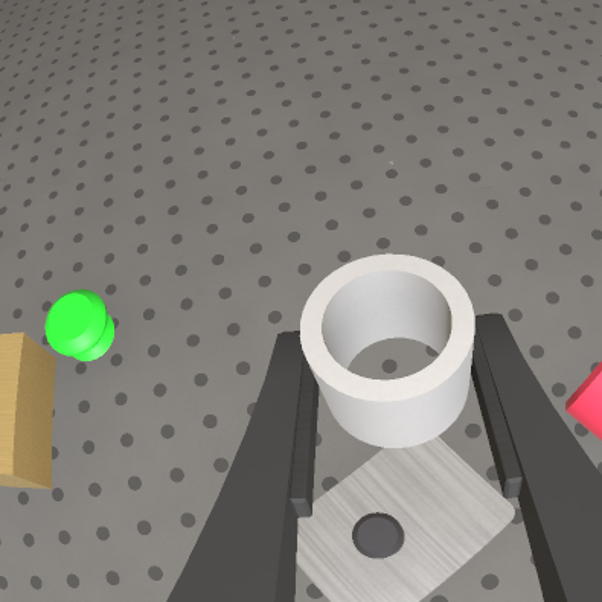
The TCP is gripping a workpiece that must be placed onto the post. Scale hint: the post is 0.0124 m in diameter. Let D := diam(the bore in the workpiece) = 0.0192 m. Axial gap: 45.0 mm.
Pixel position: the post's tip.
(377, 535)
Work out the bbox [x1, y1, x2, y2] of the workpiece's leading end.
[325, 323, 468, 448]
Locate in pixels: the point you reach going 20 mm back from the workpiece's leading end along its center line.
(387, 328)
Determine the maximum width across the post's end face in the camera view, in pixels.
40 px
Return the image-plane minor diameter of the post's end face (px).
36 px
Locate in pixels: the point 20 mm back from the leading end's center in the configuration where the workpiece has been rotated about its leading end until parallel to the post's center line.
(393, 341)
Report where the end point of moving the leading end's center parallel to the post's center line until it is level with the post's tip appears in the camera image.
(401, 433)
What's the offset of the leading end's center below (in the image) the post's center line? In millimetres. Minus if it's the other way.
-27.2
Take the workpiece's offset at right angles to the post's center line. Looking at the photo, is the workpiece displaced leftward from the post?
No
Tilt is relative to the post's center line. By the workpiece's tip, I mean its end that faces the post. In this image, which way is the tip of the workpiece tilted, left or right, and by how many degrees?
Right, 2 degrees
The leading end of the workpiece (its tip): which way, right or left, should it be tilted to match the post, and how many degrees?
Left, 2°
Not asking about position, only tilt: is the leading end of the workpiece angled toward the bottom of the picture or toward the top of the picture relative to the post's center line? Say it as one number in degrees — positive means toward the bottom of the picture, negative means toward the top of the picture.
7
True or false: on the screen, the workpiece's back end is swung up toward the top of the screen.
True
